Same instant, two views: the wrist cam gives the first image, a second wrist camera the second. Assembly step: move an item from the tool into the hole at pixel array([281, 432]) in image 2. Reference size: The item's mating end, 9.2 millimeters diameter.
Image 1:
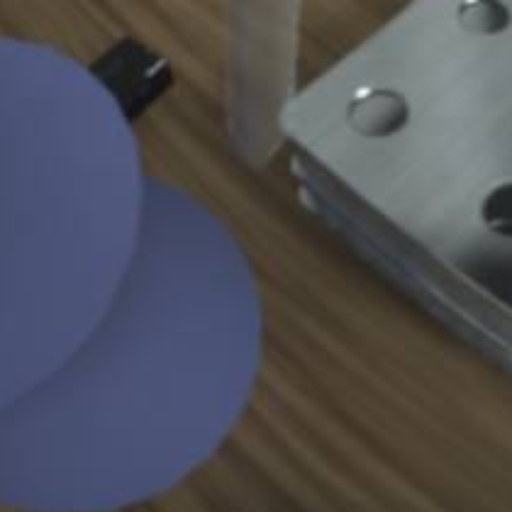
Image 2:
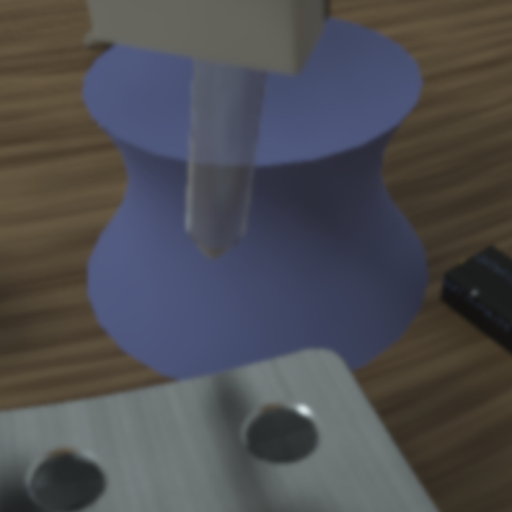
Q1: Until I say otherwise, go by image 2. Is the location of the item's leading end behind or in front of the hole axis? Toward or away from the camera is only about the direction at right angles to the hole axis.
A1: Behind
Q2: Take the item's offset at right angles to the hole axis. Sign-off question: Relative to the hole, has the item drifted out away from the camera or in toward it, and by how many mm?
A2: Out away from the camera, 26 mm
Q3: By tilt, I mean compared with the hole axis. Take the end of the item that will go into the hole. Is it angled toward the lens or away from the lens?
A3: Away from the lens
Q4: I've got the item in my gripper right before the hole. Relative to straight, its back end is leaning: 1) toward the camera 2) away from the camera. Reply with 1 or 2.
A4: 1
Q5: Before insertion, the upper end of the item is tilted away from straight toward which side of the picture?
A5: Right
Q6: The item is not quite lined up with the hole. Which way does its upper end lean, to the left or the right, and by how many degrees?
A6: To the right, 6°
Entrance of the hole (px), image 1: [378, 110]
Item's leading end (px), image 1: [258, 162]
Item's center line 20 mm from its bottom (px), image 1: [261, 66]
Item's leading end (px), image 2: [213, 254]
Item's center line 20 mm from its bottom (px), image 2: [220, 178]
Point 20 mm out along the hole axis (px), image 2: [282, 350]
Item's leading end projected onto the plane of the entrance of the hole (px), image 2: [217, 320]
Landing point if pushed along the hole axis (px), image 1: [274, 207]
